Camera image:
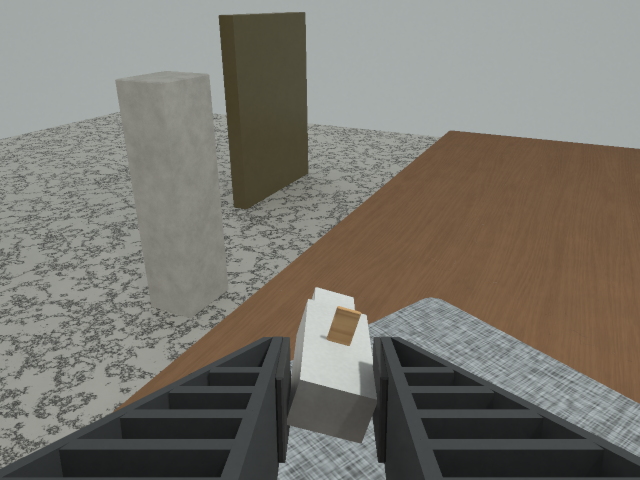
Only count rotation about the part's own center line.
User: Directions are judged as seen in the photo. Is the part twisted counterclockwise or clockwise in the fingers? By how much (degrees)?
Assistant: clockwise, 16.9 degrees
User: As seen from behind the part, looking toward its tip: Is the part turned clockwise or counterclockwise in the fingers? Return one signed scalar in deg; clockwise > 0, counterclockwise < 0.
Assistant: 16.9
